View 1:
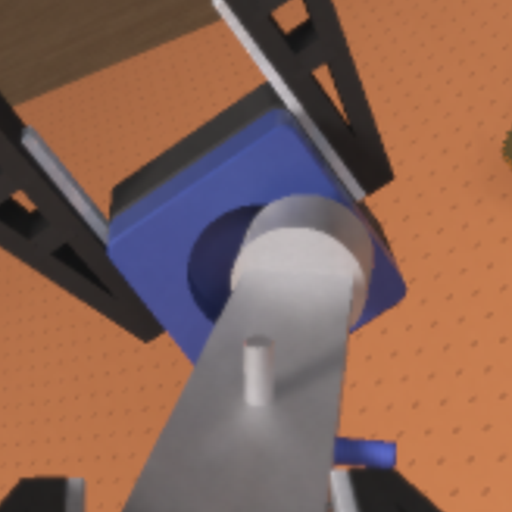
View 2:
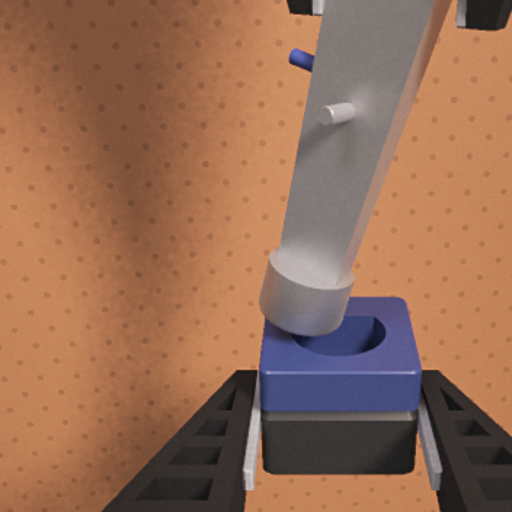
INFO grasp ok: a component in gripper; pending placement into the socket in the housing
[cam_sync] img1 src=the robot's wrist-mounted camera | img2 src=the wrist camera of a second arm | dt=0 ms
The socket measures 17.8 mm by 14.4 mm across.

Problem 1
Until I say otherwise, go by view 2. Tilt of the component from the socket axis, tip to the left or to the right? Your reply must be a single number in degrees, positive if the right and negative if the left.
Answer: -14
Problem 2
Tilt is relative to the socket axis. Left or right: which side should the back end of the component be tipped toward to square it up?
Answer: Left
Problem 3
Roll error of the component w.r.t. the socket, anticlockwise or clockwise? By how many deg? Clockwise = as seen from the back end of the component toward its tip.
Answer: Clockwise, 34°
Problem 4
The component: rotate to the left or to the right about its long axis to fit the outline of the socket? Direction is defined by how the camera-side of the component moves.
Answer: Right
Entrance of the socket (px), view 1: (258, 271)
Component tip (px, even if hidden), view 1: (309, 251)
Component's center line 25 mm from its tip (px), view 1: (279, 351)
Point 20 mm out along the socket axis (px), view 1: (270, 335)
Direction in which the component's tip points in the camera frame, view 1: [0.21, -0.45, 0.87]
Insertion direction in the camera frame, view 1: [-0.01, -0.36, 0.93]
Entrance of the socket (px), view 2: (338, 330)
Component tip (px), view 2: (299, 312)
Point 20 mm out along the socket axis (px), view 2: (339, 232)
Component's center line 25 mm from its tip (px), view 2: (333, 190)
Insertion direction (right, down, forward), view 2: [0.00, 0.90, 0.43]
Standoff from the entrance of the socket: 3.9 mm
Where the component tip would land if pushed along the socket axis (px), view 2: (299, 330)
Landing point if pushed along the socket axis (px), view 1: (306, 240)
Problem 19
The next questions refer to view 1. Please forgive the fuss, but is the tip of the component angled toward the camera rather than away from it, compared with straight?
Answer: Yes
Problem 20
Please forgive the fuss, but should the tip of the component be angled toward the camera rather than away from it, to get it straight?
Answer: No
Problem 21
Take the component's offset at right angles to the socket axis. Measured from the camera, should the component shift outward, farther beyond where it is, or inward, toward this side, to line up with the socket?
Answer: Outward
